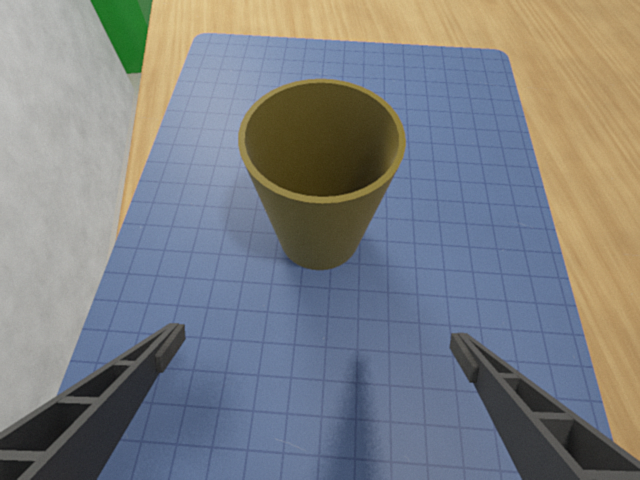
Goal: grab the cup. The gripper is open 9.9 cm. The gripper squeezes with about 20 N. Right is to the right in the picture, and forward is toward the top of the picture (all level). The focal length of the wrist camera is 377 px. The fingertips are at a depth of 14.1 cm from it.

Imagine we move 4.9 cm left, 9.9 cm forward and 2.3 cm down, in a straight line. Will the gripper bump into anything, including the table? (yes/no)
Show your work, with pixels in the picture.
Path of the gripper's tip: (317, 335) to (229, 169)
Height above the table: 10.7 cm to 8.4 cm
After 7.6 cm, a finger hits the cup at (351, 207).
Answer: yes

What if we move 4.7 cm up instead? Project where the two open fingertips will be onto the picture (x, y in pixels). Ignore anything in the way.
(133, 283) and (504, 295)

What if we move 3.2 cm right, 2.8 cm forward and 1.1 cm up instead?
(273, 253) and (530, 261)

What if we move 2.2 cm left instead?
(127, 331) and (392, 339)
